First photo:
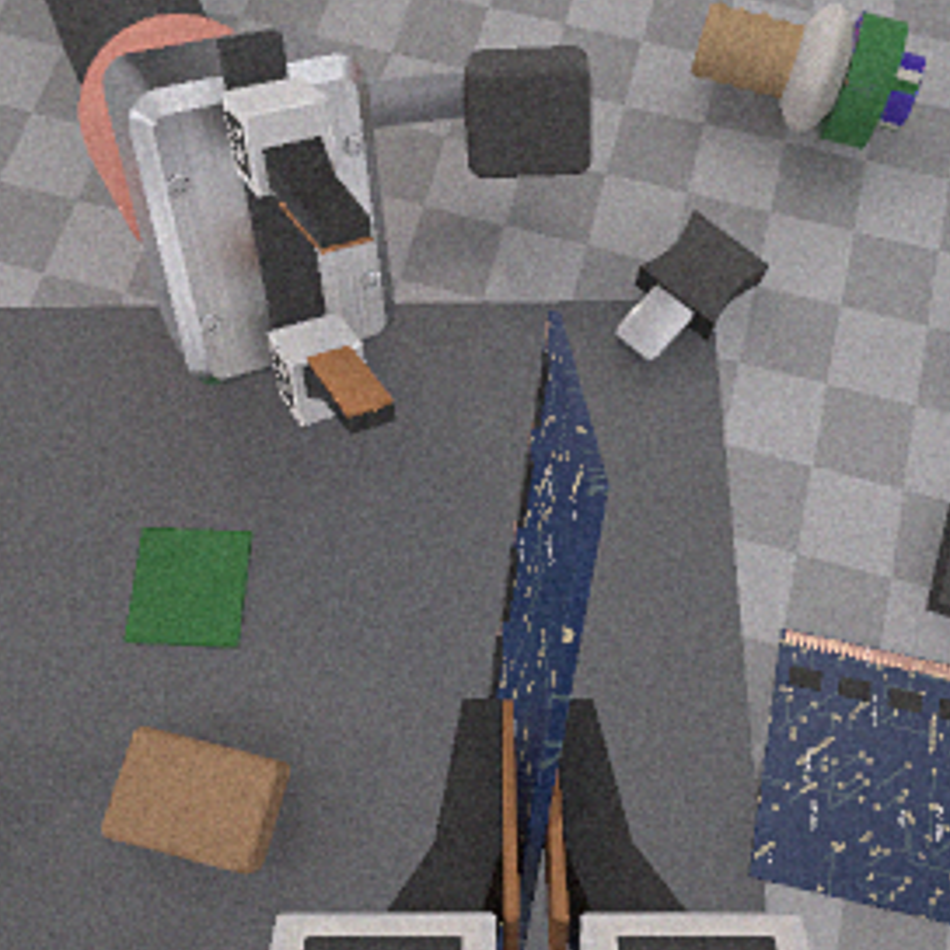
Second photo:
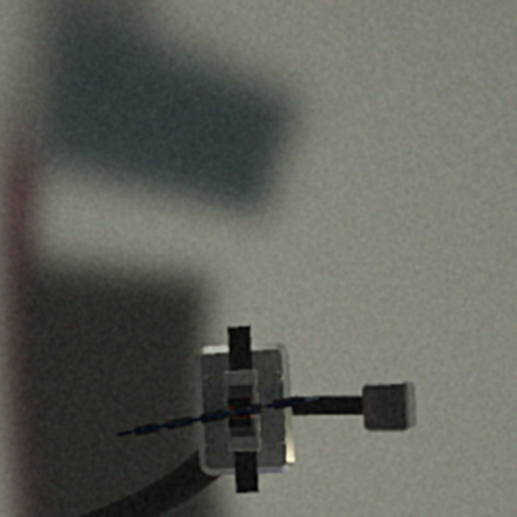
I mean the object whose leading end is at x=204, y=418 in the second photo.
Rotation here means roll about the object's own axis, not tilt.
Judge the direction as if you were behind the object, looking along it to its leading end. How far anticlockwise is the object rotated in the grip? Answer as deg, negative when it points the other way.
-8.0
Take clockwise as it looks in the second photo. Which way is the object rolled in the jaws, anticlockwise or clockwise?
anticlockwise
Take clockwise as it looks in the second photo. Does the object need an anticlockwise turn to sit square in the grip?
no
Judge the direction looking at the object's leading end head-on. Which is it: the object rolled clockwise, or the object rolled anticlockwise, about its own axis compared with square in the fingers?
anticlockwise
